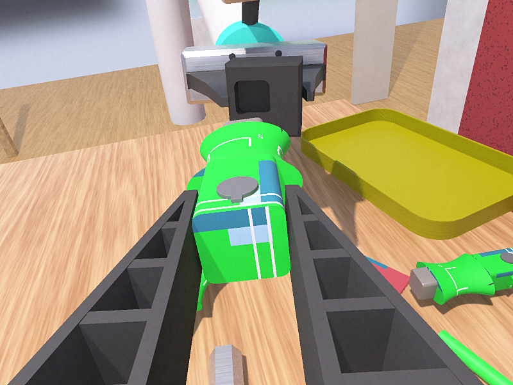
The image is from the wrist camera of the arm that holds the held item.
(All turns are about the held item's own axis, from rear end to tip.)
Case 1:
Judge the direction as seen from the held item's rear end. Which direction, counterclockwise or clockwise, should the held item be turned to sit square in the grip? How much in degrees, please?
Clockwise, 4°

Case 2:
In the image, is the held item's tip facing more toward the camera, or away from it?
Away

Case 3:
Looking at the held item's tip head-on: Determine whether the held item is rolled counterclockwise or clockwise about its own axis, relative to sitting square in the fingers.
Clockwise

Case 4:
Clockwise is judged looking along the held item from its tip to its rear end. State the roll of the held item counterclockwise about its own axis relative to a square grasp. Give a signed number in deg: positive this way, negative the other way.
-4
